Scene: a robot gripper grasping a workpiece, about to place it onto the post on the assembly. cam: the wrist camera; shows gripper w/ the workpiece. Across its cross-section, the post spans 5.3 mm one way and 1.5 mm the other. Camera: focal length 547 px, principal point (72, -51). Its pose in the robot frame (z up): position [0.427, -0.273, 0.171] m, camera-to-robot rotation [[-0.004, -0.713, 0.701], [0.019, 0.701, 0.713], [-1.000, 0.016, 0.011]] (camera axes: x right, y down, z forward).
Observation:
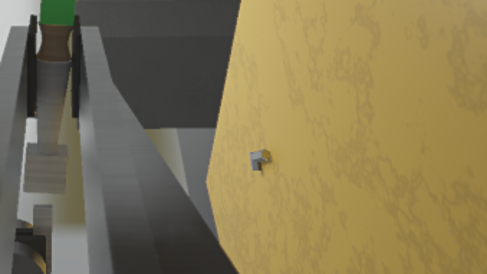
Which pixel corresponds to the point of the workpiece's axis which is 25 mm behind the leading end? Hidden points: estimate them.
(50, 98)

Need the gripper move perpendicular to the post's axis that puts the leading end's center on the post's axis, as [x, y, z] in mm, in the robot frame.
[0.9, 0.6, 0.3]

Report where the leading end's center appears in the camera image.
(44, 186)

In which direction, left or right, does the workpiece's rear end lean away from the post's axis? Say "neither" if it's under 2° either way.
right

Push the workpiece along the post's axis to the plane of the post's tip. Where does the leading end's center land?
(43, 208)

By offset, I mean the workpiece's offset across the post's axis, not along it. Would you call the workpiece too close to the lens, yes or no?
Yes

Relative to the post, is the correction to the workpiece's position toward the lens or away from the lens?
Away from the lens

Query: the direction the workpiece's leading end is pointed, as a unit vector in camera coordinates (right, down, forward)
[-0.07, 0.99, 0.08]

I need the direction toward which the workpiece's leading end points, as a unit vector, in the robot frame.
[-0.65, 0.76, 0.09]

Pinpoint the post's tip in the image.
(43, 206)

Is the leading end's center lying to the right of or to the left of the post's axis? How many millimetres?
0.3 mm right

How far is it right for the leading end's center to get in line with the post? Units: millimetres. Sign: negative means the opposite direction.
-0.3

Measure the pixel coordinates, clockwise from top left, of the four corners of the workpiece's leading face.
(24, 178), (64, 180), (65, 195), (22, 192)

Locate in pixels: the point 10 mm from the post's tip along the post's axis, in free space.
(43, 173)

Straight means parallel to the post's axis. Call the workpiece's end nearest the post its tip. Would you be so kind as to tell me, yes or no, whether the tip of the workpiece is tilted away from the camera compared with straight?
No
